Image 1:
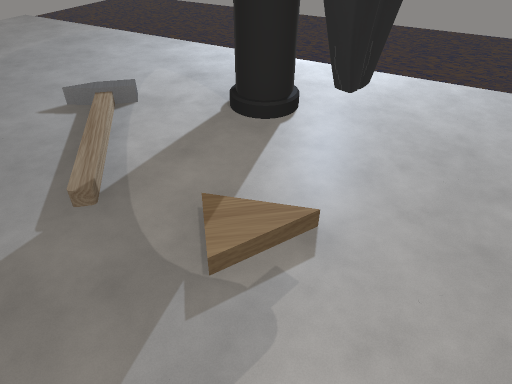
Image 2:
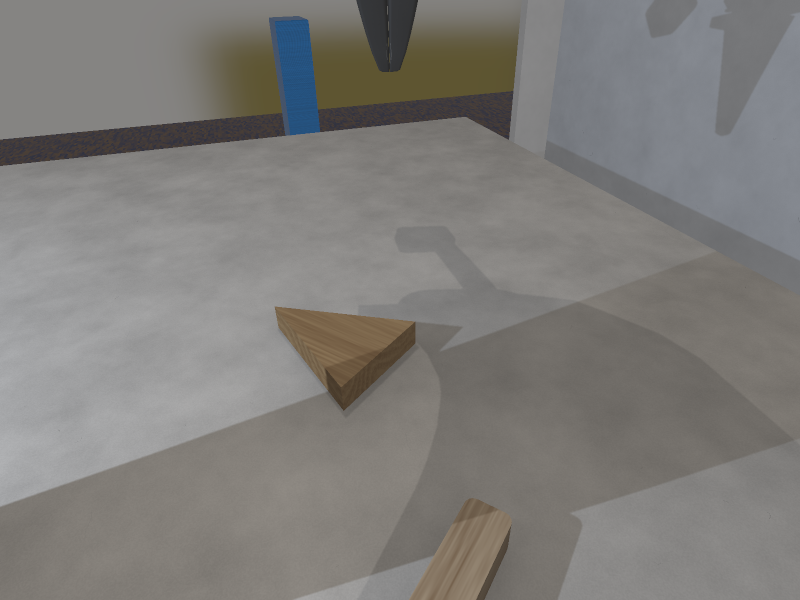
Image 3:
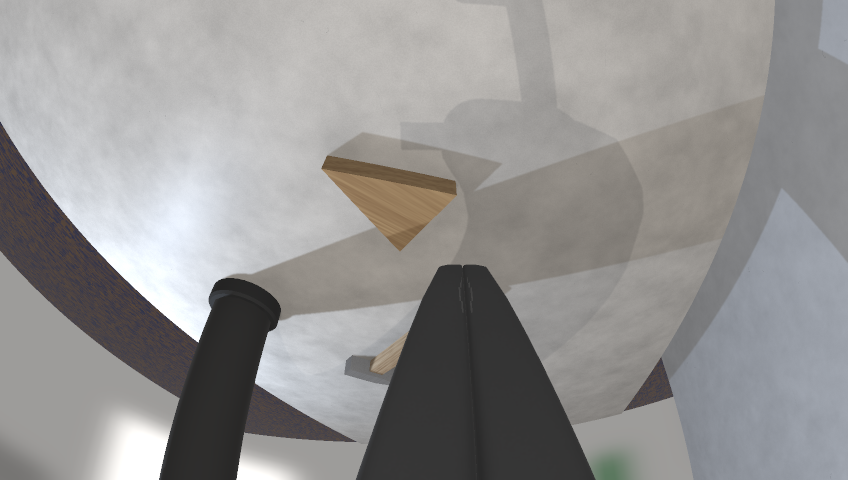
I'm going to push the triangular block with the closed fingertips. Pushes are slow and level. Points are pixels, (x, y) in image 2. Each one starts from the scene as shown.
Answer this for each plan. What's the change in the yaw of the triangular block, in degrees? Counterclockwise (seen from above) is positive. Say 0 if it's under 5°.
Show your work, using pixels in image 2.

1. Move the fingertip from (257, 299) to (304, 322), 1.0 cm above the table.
Center of mass: (343, 346)
Looking along the push, its line passes 0.2 cm left of the center of mass.
The fingertip meets that side 64° from head-on, so it slides along it, and the force ends up right of the center of mass.
That turns it counterclockwise.
Answer: 10

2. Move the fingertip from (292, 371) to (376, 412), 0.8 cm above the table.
Center of mass: (343, 346)
Looking along the push, its line passes 3.4 cm right of the center of mass.
Pushing on the right turns it counterclockwise.
Answer: 13

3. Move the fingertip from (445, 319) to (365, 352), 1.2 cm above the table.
Center of mass: (343, 346)
Looking along the push, its line passes 1.7 cm left of the center of mass.
Pushing on the left turns it clockwise.
Answer: -21
